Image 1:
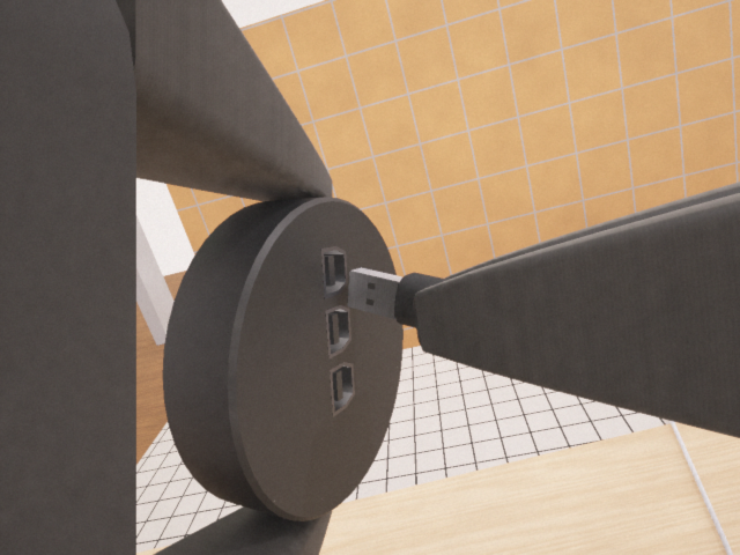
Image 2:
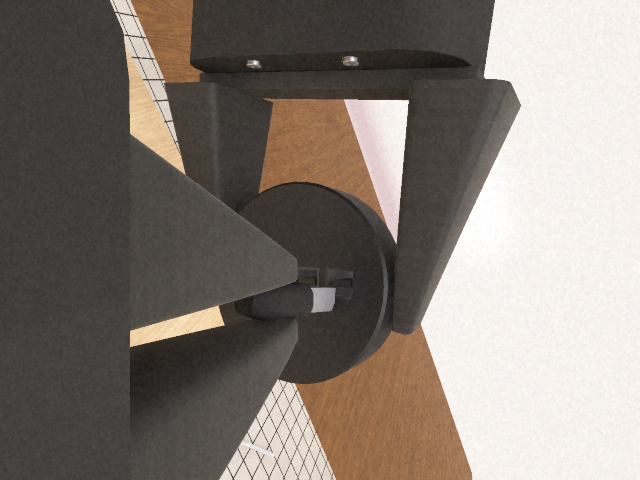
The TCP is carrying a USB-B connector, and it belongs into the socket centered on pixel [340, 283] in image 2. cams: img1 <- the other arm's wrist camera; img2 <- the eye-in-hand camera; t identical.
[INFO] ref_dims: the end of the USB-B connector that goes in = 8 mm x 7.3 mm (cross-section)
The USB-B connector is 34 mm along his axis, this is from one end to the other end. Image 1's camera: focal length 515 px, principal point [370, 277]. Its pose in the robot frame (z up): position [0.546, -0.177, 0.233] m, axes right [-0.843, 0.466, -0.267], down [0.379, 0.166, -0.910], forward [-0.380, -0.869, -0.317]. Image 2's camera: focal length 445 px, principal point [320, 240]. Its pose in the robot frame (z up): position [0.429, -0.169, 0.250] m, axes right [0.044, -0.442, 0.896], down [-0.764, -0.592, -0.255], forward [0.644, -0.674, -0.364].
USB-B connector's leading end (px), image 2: [325, 298]

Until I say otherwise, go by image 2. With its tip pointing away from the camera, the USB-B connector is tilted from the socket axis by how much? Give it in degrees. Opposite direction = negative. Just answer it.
-9

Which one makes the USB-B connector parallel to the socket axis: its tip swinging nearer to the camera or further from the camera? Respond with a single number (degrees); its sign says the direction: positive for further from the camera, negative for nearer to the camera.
9

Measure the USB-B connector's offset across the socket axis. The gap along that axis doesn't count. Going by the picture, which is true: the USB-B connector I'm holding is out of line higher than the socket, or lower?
lower

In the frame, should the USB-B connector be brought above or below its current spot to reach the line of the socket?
Above
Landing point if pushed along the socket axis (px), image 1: [347, 285]
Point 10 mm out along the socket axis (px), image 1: [376, 271]
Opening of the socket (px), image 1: [335, 270]
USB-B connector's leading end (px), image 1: [356, 285]
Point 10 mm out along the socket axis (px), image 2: [325, 285]

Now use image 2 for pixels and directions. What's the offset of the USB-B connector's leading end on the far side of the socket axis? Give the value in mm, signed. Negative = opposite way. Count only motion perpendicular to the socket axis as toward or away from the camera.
4.8

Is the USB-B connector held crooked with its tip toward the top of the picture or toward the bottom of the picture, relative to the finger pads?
Down
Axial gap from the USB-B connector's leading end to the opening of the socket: 2.4 mm

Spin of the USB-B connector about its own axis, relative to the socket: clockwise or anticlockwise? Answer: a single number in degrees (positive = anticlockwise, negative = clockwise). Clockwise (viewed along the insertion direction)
0
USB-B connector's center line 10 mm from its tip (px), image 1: [396, 295]
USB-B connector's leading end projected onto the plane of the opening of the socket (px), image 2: [328, 298]
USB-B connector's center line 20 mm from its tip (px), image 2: [281, 300]
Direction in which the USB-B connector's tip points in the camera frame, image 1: [-0.86, -0.20, 0.48]

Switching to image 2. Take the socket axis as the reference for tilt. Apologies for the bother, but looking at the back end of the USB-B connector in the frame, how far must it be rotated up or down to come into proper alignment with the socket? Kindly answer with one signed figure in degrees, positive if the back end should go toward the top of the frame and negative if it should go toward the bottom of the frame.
-5°

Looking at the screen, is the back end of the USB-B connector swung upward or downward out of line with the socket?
upward
